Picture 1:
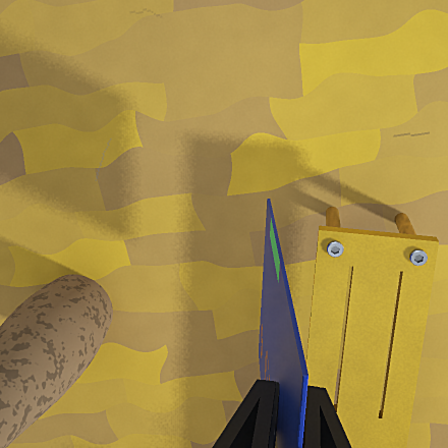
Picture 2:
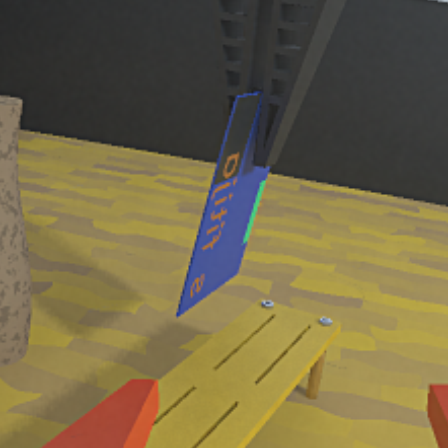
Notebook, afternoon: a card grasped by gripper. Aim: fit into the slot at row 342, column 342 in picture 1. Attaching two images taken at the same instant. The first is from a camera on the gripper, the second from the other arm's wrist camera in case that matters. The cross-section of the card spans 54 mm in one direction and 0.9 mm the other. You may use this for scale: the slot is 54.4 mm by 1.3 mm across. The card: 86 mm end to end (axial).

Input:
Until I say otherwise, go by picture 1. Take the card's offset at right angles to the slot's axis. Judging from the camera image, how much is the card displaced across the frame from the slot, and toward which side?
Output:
26.4 mm toward the left
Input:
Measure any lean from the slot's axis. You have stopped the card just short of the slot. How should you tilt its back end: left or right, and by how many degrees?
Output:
Left, 9°
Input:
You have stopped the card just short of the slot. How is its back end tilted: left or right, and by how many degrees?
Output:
Right, 9°
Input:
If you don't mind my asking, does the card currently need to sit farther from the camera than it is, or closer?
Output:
farther
